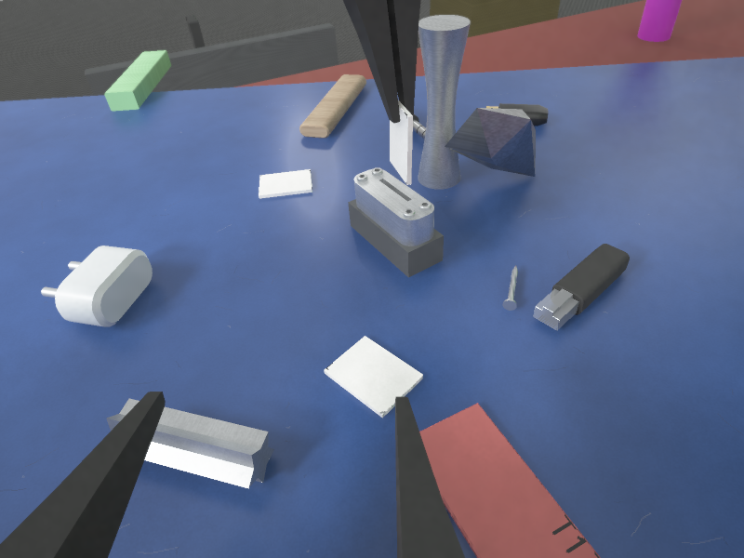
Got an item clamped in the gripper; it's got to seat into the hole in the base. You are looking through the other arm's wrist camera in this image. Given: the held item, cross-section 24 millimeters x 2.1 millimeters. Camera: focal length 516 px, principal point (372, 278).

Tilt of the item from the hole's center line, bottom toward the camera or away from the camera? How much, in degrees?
1.3° toward
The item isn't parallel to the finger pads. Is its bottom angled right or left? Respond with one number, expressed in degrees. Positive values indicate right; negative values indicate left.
-6.0
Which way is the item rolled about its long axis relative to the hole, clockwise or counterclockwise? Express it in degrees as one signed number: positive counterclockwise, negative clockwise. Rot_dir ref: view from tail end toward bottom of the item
-16.2
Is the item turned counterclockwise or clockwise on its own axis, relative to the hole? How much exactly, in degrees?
16.2° clockwise
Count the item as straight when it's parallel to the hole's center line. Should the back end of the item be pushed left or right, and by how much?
Left, 2.0°
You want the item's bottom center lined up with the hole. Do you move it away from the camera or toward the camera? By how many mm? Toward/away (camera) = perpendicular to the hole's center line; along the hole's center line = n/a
4.5 mm away
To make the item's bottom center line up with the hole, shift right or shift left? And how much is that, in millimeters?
2.8 mm left
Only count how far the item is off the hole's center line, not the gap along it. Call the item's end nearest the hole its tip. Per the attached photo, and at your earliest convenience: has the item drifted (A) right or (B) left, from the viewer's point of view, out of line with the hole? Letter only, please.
A
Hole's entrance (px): (394, 189)
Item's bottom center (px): (400, 172)
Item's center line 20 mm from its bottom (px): (400, 131)
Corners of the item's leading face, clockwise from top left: (389, 161), (393, 160), (411, 184), (406, 185)
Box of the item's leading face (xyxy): [389, 160, 411, 185]
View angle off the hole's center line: 57.9°
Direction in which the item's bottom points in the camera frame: [0.03, 0.76, 0.65]
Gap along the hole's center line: 11.9 mm
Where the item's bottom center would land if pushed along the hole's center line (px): (400, 194)
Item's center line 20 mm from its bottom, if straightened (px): (398, 132)
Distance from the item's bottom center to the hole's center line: 5.3 mm
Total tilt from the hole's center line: 2.4°
